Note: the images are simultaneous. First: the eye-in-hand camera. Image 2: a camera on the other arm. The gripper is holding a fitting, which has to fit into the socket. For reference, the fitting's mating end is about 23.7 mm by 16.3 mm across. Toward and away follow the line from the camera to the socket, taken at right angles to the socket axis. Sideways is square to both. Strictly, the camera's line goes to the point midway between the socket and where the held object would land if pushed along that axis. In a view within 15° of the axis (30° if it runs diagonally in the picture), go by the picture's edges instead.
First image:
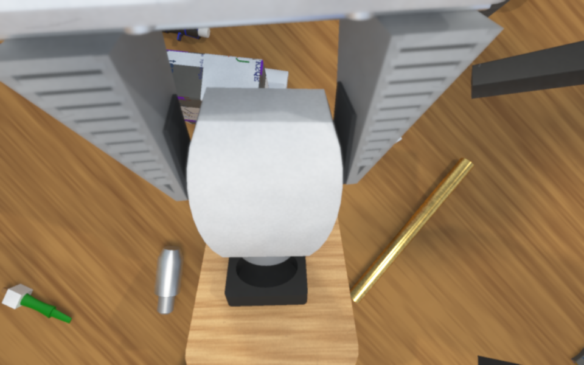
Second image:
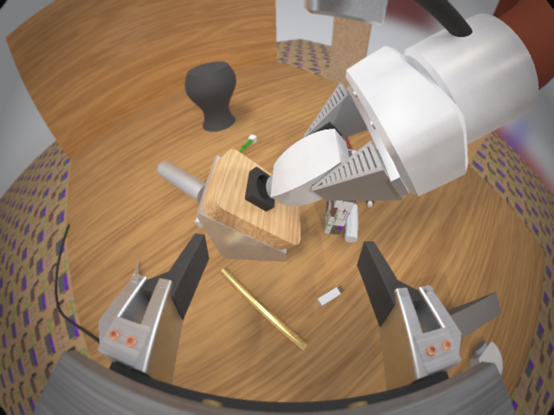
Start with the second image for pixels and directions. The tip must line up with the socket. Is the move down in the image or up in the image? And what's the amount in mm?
4.7 mm up
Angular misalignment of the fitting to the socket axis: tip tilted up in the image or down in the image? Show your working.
Tip at (272, 187)
50 mm back along its center line: (319, 163)
If it were straight, that would be at (319, 160)
The difference has a component of 2.8 px down in the image
At about 1.33 px/mm, that's 2.8 / 1.33 = 2.1 mm
Its rear end leans asin(2.1 / 50) = 2° that way, so its tip points up in the image
=> Up
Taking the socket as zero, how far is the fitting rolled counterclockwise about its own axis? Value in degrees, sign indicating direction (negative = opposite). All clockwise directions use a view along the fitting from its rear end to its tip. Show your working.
Across its tip, its midline runs from (266, 183) to (278, 191)
Matched to the socket, that would run from (266, 183) to (278, 192)
So it's rolled about 2° counterclockwise
=> 2
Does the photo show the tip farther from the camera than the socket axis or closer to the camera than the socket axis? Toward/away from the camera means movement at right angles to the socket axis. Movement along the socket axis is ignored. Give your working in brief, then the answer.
The second image: tip at (272, 187), socket at (264, 186)
The first image: tip at (266, 249), socket at (266, 266)
Let g be the gap along the axis, d the offset away from the second image's camera, and s the offset downward in the second image
s ≈ 4.7 mm
In the second image it looks 5.2 mm out along the axis: 0.8 g + 0.6 d - 0.01 s = 5.2
In the first image it looks 0.8 mm across the axis (right is positive): -0.69 d + 0.72 s = 0.8
Solving: g = 3.8 mm, d = 3.7 mm
=> Farther
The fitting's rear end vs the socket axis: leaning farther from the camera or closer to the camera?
Closer
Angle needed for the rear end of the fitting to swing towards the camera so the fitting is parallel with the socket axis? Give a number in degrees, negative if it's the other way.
-3
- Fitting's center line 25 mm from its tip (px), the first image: (266, 212)
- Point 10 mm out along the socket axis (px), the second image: (272, 181)
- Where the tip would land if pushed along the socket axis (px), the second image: (269, 189)
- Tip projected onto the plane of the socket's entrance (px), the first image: (267, 254)
